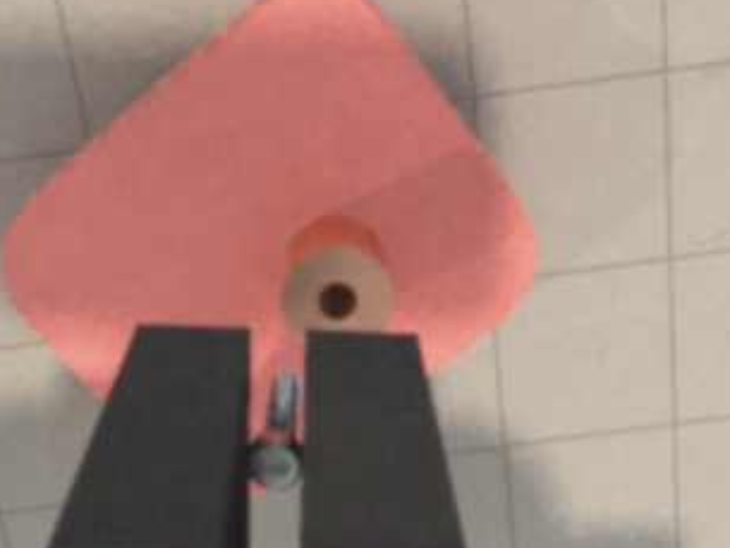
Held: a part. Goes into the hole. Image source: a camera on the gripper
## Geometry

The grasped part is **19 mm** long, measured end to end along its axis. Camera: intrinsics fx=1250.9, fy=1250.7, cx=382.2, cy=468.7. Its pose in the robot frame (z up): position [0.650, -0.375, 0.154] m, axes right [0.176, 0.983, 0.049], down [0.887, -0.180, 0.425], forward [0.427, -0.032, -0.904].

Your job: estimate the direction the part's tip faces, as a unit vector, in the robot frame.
[0.01, 0.04, -1.00]

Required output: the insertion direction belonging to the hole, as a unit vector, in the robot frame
[0.00, 0.00, -1.00]

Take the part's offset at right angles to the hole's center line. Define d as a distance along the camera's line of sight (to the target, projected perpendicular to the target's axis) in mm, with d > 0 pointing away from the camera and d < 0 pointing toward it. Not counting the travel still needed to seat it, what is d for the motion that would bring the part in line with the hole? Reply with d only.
-5

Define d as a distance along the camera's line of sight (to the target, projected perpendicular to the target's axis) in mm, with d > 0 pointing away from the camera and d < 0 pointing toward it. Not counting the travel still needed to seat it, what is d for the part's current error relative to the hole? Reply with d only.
5

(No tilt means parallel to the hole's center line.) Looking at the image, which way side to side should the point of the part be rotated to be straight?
Left

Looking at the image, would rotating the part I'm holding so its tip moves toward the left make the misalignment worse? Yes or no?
No

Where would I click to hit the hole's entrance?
[337, 301]

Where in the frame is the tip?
[287, 384]

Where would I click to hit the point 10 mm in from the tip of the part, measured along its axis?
[281, 423]

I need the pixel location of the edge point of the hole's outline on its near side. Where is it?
[337, 282]

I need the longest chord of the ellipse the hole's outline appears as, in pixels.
39 px

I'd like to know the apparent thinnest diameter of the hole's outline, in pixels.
37 px

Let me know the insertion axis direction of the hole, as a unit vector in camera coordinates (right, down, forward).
[-0.05, -0.43, 0.90]

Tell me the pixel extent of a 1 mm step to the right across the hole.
9.6

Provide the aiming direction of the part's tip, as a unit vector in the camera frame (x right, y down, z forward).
[-0.01, -0.42, 0.91]

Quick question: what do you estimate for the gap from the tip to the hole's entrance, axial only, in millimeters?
10 mm

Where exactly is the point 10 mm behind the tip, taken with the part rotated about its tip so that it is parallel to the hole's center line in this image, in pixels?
[285, 424]

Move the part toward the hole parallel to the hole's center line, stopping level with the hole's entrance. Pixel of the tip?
[289, 349]

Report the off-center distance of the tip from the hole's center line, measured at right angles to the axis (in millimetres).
7 mm
